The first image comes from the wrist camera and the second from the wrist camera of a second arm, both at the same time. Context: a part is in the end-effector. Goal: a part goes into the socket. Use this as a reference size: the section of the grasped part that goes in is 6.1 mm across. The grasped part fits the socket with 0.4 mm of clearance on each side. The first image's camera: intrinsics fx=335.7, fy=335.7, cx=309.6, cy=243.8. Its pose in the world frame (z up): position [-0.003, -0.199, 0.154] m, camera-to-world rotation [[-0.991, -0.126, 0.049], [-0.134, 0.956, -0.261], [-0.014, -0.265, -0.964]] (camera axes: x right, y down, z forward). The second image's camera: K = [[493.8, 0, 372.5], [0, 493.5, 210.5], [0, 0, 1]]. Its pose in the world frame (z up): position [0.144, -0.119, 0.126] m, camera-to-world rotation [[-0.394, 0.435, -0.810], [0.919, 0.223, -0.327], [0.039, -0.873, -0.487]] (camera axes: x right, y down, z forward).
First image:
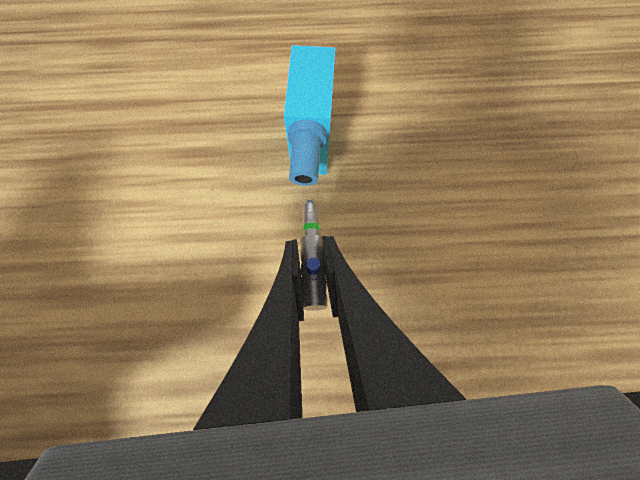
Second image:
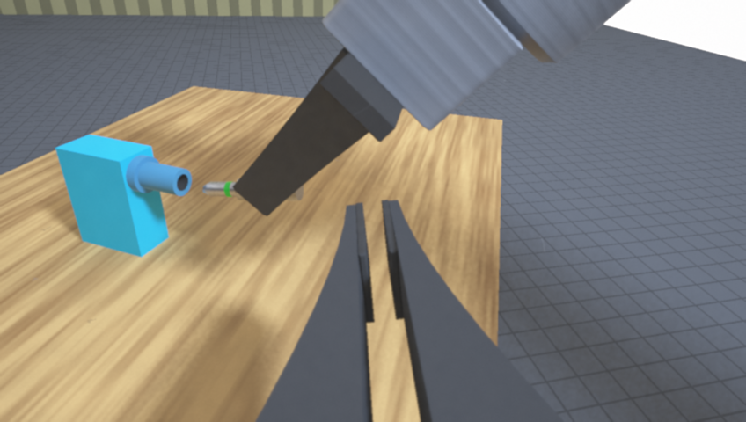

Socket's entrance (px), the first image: (303, 179)
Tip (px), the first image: (309, 201)
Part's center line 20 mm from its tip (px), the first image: (312, 250)
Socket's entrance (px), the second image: (182, 182)
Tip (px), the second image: (204, 189)
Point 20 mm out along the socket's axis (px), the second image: (225, 191)
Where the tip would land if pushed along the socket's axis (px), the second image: (188, 185)
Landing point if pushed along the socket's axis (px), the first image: (311, 182)
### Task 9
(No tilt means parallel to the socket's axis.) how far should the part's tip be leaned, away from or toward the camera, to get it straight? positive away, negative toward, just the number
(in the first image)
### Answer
-8°
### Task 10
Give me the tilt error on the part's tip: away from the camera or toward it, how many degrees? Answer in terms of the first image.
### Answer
Away from the camera, 8°
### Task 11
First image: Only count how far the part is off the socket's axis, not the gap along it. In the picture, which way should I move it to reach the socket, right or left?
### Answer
left
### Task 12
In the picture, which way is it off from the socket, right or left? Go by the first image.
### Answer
right
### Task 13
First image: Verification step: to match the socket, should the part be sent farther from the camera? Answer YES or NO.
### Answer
NO
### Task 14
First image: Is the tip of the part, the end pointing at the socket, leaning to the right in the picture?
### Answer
No
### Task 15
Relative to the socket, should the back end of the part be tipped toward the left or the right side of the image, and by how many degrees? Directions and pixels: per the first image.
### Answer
Toward the left side, 6 degrees
